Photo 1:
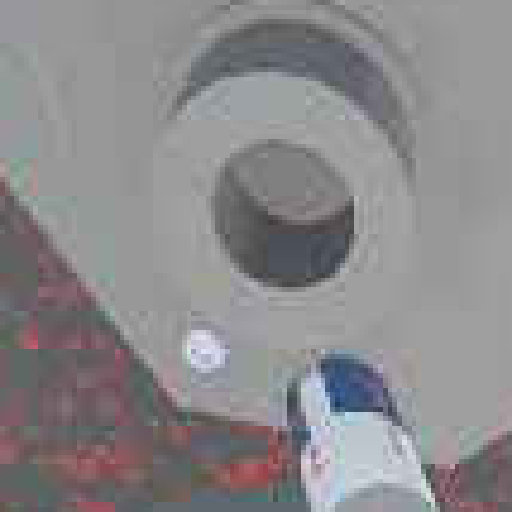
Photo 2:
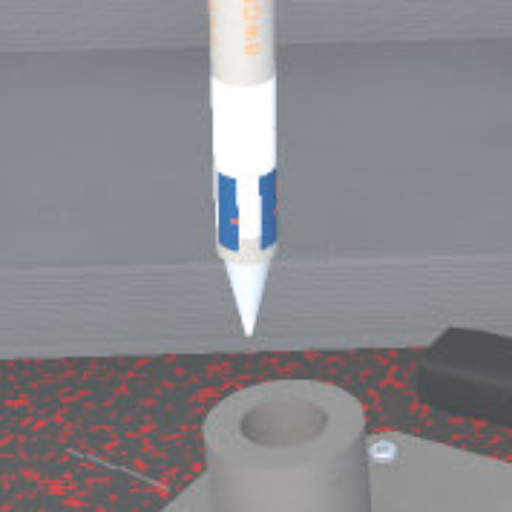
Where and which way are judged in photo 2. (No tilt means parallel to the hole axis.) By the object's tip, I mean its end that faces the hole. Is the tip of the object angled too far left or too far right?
Too far left

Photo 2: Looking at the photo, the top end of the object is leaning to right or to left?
right

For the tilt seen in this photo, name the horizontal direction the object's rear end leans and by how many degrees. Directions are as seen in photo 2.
Right, 4°

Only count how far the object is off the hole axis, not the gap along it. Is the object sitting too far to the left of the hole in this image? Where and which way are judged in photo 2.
Yes

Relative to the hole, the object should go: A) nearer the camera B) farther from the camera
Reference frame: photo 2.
B

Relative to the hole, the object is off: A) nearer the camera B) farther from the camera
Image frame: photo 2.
A

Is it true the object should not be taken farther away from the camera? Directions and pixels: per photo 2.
No

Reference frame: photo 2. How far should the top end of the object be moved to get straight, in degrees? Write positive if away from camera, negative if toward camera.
+7°
